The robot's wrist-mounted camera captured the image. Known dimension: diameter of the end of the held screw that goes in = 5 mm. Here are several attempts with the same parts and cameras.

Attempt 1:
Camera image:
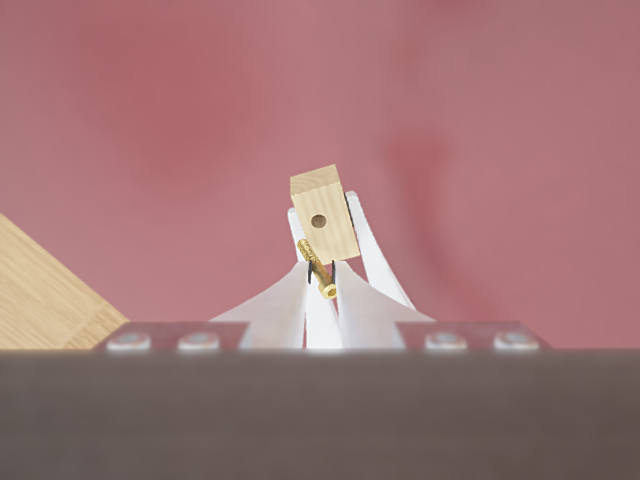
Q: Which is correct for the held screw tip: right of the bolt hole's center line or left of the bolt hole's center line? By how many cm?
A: Left, 0.79 cm
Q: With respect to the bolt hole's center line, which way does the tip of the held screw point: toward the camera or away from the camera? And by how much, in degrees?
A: Toward, 10 deg
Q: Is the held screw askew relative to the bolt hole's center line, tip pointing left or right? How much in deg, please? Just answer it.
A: Left, 19 deg
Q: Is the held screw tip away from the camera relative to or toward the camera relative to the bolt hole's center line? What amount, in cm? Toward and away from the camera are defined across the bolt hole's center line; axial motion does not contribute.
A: Away, 0.74 cm
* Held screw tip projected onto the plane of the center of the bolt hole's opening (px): (301, 238)

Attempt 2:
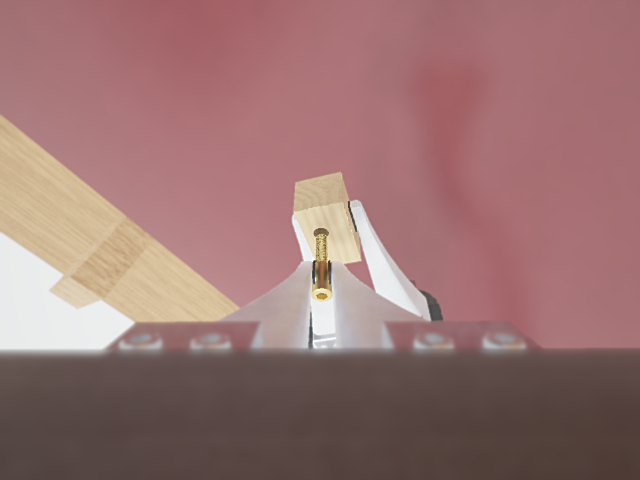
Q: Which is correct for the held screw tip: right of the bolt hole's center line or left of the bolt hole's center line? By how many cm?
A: Right, 0.03 cm
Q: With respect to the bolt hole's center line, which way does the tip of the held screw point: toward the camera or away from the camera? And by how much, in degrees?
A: 0 deg
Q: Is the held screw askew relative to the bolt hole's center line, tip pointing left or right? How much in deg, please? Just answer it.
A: 0 deg
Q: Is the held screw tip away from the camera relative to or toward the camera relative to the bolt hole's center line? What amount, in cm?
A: Away, 0.01 cm
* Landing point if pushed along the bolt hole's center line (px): (321, 233)

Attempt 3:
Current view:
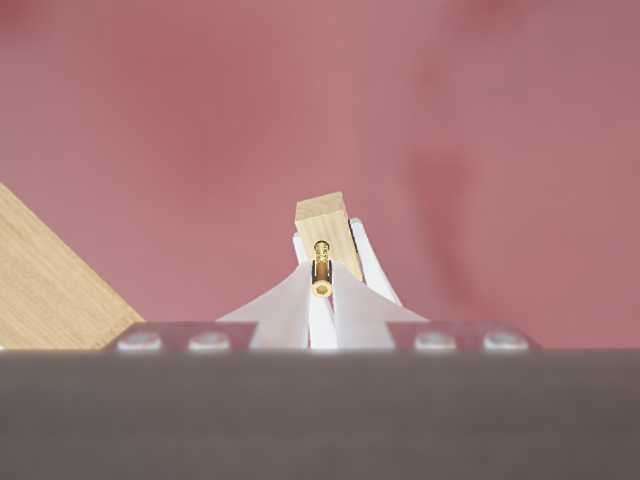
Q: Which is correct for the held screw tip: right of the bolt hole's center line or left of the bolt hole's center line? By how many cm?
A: 0.00 cm
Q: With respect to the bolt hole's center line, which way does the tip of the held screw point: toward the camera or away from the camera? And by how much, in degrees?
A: 0 deg
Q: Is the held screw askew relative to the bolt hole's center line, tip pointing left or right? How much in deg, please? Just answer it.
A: 0 deg
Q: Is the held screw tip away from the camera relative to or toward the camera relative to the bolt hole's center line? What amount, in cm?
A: 0.00 cm
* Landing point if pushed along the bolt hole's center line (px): (321, 247)

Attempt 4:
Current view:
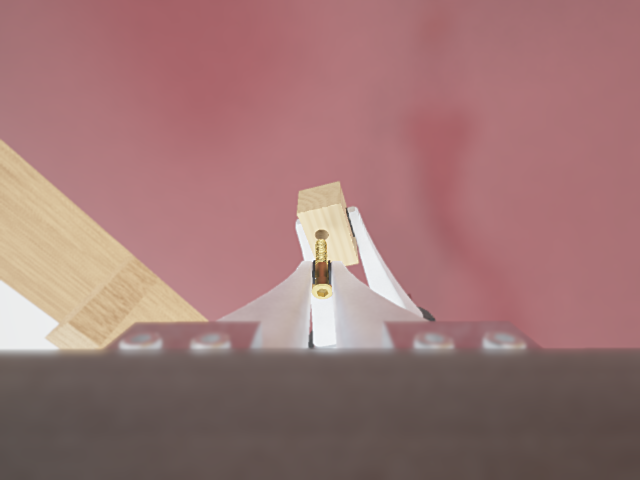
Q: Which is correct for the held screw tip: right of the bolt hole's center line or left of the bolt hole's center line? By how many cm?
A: Left, 0.04 cm
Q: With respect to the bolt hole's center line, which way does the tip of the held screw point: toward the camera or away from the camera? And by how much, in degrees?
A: Away, 2 deg
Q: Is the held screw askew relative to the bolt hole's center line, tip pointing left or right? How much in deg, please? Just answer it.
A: Left, 1 deg
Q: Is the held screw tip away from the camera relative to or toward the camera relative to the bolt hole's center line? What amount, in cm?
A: Toward, 0.75 cm
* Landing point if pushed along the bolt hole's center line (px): (320, 221)

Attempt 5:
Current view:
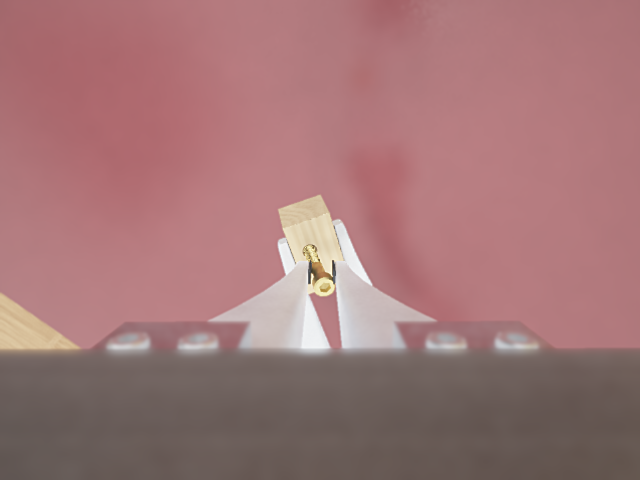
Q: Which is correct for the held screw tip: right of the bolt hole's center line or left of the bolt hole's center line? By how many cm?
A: Left, 0.02 cm
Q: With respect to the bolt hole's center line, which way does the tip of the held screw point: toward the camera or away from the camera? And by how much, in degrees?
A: Away, 3 deg
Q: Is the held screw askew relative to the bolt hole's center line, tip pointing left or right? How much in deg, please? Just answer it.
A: Left, 2 deg
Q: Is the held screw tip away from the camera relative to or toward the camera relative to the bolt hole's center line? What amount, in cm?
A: Toward, 0.18 cm
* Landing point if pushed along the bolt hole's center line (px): (308, 247)

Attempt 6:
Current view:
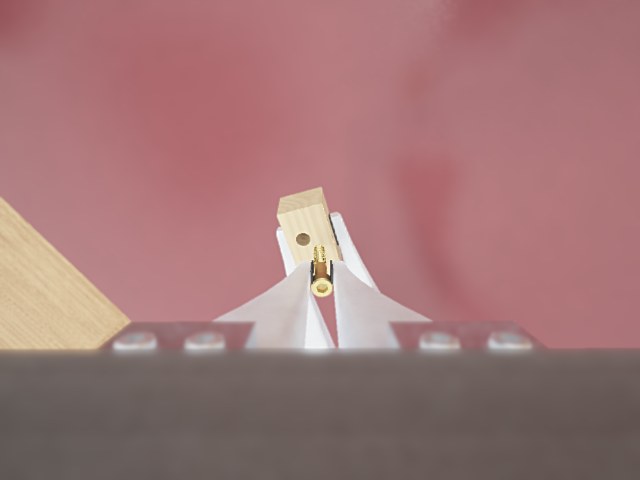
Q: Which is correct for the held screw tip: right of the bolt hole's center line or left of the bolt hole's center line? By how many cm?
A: Right, 0.68 cm
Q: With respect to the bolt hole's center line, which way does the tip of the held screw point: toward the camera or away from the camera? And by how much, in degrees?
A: Away, 2 deg
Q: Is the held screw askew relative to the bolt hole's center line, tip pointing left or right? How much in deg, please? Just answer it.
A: Left, 2 deg
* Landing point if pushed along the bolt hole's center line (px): (318, 239)

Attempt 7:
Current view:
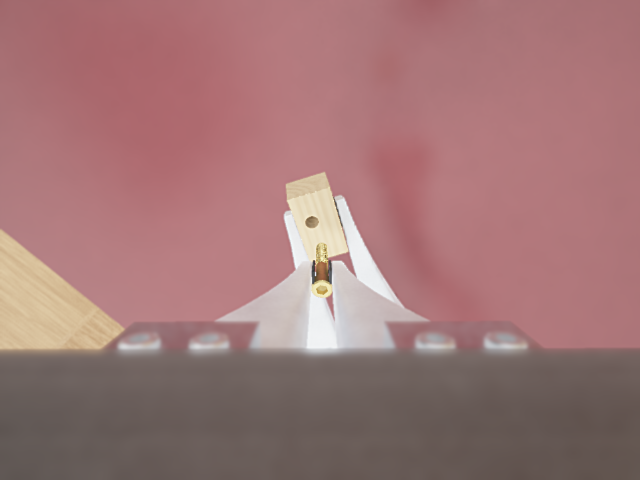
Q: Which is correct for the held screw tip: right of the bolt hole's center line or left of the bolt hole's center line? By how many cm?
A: Right, 0.20 cm
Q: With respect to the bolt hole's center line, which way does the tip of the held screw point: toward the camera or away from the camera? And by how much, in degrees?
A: Away, 2 deg
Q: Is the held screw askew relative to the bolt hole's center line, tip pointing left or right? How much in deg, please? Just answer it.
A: Right, 6 deg
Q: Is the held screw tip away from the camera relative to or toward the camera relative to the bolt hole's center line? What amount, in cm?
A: Away, 0.05 cm
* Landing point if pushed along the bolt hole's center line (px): (316, 222)

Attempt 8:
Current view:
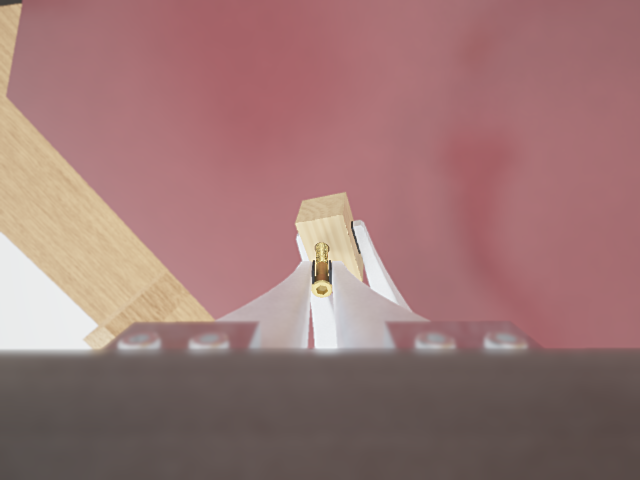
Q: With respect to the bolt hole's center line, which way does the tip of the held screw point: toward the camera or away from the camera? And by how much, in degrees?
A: Away, 6 deg
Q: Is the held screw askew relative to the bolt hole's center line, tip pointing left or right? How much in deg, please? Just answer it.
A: Left, 6 deg
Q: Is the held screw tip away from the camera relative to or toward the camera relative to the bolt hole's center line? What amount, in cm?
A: Toward, 0.13 cm
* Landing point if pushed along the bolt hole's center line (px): (322, 246)
